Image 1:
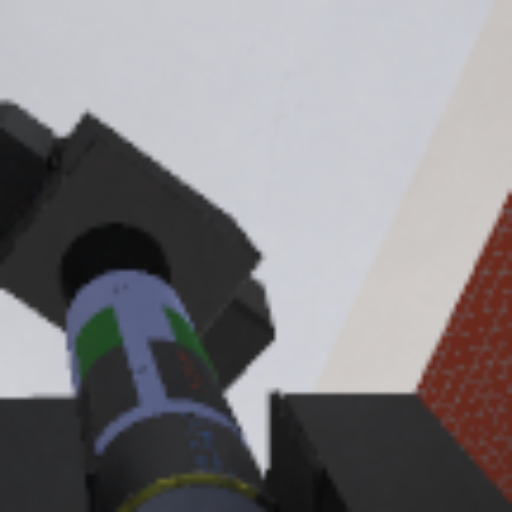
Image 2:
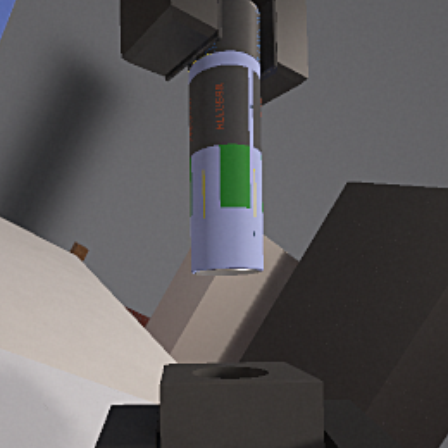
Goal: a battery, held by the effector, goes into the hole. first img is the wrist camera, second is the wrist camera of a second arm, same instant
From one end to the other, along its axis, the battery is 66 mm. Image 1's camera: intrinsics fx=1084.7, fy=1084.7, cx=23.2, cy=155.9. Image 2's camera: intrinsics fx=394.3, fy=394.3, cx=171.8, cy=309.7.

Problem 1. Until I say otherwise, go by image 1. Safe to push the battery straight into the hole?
Yes. It's lined up and straight, so push it straight in.
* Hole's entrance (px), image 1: (114, 277)
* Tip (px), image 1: (125, 328)
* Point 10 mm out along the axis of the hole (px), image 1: (119, 295)
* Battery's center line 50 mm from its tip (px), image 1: (173, 489)
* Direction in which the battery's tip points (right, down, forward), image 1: [-0.01, -0.18, 0.98]
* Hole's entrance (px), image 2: (230, 372)
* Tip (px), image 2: (226, 272)
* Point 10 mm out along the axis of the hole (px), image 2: (229, 333)
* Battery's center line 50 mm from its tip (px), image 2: (223, 78)
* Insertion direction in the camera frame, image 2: [0.02, 1.00, 0.00]
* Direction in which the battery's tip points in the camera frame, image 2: [0.02, 1.00, 0.00]
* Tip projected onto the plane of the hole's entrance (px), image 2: (229, 372)
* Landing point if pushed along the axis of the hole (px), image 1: (112, 278)

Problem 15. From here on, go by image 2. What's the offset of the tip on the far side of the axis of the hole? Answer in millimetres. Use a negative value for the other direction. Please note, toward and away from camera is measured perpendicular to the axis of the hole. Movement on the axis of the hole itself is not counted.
0
